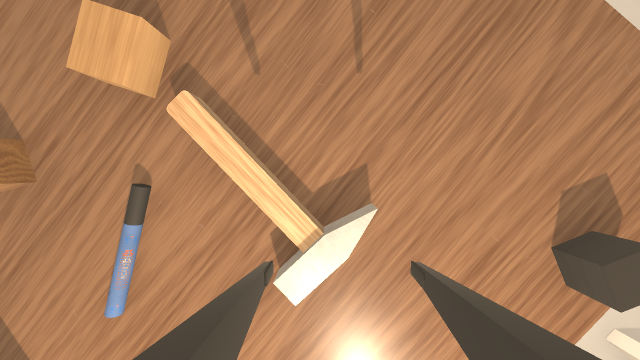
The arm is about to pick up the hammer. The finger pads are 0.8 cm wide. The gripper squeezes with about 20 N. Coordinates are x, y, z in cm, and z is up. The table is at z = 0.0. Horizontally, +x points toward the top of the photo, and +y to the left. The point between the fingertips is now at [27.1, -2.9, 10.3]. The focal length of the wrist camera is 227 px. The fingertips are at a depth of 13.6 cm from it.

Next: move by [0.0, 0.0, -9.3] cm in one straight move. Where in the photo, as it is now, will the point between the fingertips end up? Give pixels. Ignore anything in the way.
[334, 226]

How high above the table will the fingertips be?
1.0 cm

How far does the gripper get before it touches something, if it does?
About 8.2 cm
